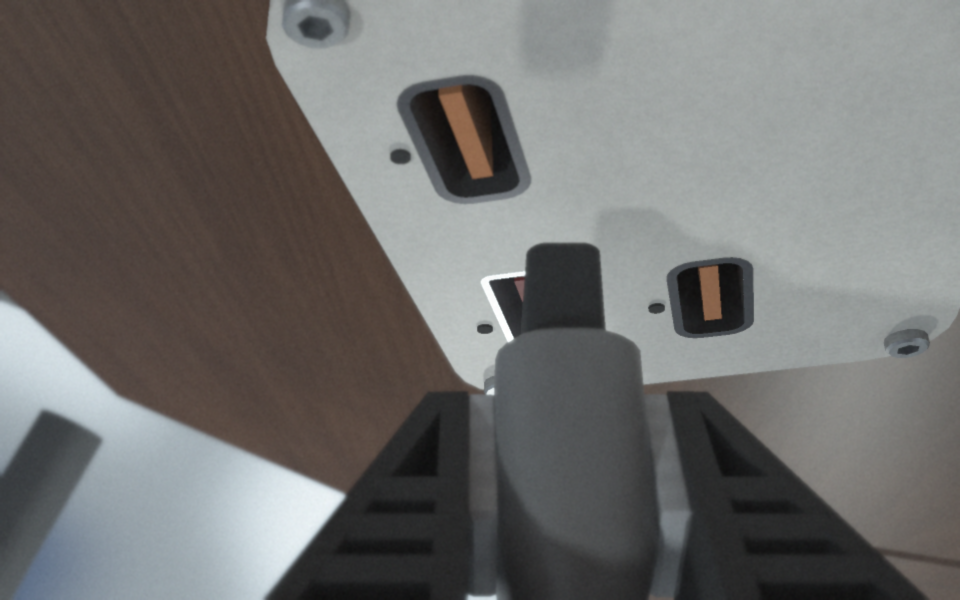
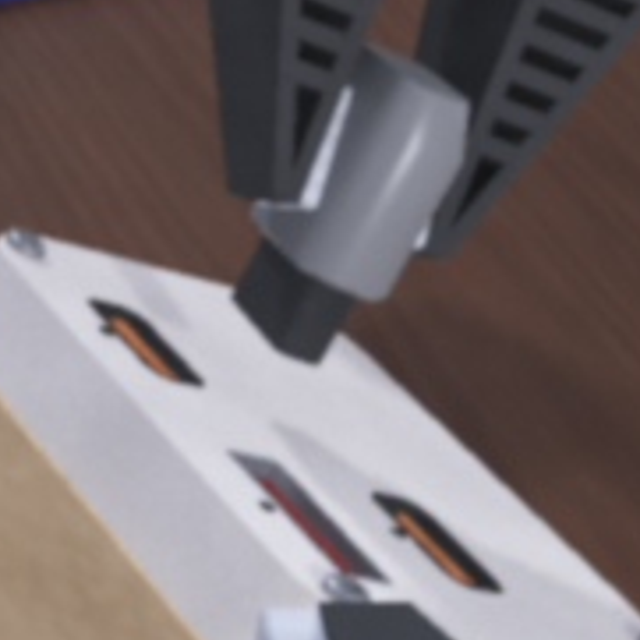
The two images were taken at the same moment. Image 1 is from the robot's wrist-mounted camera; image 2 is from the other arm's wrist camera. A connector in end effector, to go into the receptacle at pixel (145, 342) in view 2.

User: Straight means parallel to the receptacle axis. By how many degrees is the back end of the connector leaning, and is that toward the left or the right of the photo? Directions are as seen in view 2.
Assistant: 2°, toward the left.
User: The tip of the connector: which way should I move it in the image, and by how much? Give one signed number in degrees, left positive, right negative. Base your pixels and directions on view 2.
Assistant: 2°
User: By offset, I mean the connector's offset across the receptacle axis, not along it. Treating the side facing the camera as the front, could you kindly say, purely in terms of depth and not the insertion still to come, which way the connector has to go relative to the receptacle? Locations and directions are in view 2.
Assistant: Toward the back
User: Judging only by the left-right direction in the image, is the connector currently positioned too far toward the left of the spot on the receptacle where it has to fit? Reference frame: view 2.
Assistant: No
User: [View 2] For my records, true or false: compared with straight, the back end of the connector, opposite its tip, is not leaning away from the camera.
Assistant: False
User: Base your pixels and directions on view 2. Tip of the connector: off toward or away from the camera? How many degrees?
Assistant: Toward, 2°
